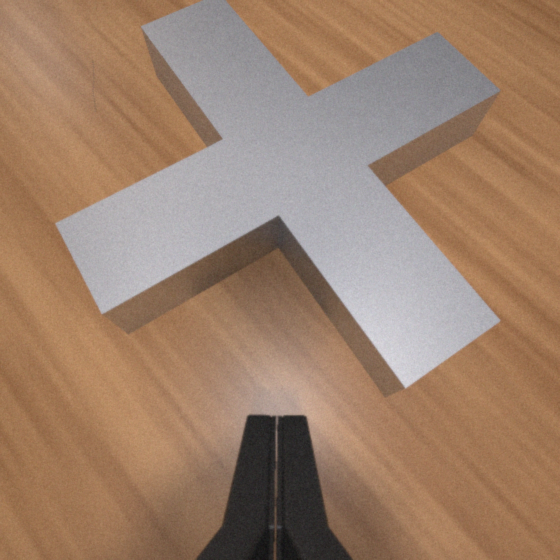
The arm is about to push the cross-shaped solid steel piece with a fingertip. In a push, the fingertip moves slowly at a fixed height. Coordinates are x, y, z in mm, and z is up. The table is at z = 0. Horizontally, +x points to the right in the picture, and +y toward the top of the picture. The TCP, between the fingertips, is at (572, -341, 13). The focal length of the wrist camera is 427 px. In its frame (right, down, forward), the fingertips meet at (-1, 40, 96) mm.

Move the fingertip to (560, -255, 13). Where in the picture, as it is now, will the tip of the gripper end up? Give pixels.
(236, 144)

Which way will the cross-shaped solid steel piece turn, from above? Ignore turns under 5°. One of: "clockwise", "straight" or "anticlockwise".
clockwise

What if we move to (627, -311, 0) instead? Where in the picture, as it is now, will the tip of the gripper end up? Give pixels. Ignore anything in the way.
(472, 340)

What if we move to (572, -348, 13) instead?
(276, 493)
